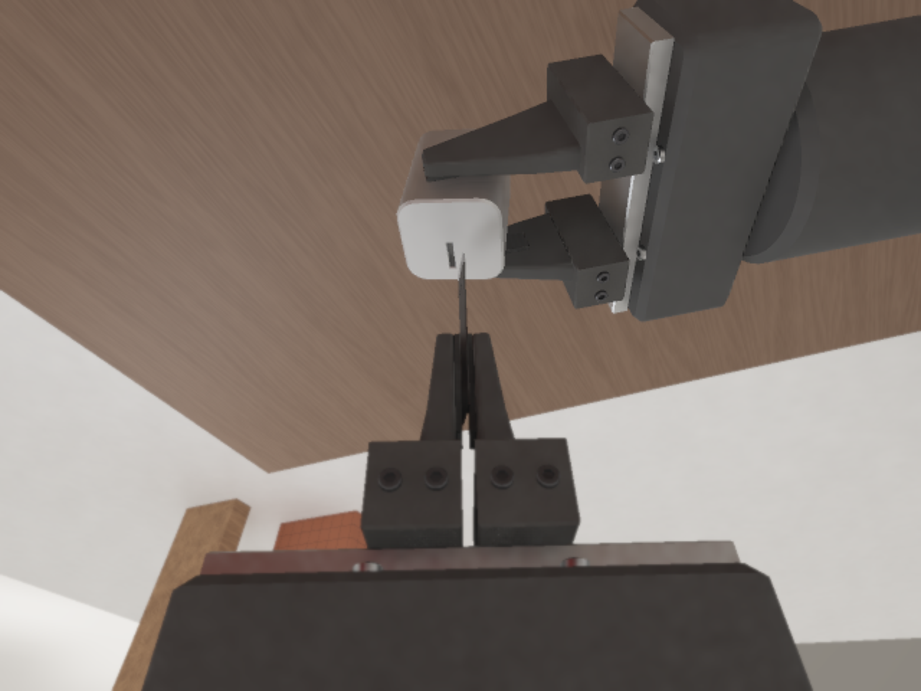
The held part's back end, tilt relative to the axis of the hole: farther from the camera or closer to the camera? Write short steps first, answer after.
Tip at x=461, y=264
50 mm back along its center line: x=465, y=403
If it were straight, that would be at x=438, y=404
The difference has a component of 3.9 px closer to the camera
At about 2.48 px/mm, that's 3.9 / 2.48 = 1.6 mm
Its back end leans asin(1.6 / 50) = 2° that way, so its tip points farther from the camera
=> Closer
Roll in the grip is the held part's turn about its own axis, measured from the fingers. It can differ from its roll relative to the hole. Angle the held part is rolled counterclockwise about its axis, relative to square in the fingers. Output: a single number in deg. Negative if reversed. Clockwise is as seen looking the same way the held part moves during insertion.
-10
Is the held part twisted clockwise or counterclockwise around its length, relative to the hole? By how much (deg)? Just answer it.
Clockwise, 16 degrees
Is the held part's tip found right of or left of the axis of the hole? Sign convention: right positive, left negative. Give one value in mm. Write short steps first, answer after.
Tip at x=461, y=264, hole at x=451, y=255
Gap along the axis ≈ 4.5 mm
Pushed straight in, it lands at x=462, y=254
Its miss has a component of 11.4 px right
Scale that way ≈ 3.37 px/mm
Offset = 11.4 / 3.37 = 3.4 mm
=> 3.4
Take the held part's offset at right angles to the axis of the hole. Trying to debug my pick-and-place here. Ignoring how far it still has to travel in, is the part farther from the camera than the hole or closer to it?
Closer
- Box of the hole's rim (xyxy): [446, 243, 455, 267]
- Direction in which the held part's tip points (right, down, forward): [-0.02, -0.74, 0.67]
